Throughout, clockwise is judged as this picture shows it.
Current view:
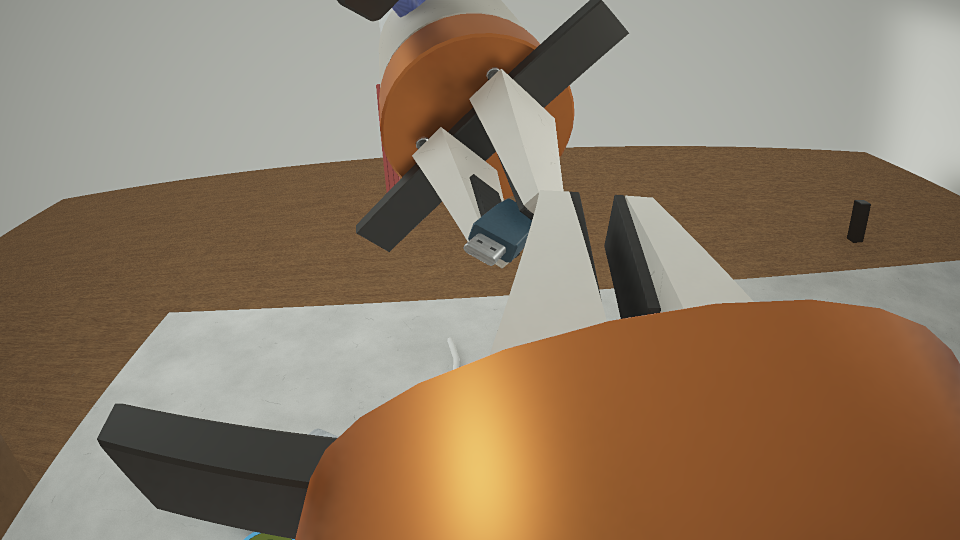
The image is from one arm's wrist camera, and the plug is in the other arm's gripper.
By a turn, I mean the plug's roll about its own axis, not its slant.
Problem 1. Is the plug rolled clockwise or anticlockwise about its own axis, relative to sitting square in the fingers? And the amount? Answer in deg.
Anticlockwise, 24°
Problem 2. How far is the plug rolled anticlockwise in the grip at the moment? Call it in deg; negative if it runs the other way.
24
